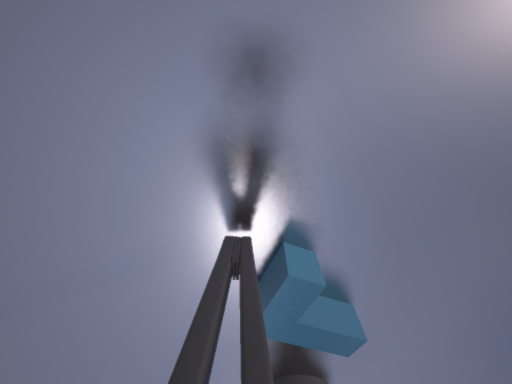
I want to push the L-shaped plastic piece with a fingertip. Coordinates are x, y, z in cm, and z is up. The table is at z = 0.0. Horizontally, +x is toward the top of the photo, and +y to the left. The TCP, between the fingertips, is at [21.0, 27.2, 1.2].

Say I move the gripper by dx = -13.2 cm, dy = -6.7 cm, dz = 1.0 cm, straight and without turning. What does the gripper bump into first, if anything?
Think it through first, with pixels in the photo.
Path of the gripper's tip: [238, 244] to [314, 358]
Height above the table: 1.2 cm to 2.2 cm
After 2.8 cm, a finger hits the L-shaped plastic piece at [272, 299].
Answer: The L-shaped plastic piece

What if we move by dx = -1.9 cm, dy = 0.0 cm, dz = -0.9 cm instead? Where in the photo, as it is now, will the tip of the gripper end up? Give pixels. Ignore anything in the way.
[240, 255]

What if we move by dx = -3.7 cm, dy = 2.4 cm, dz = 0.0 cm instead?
[208, 280]

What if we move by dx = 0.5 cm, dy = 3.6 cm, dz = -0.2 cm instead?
[186, 237]
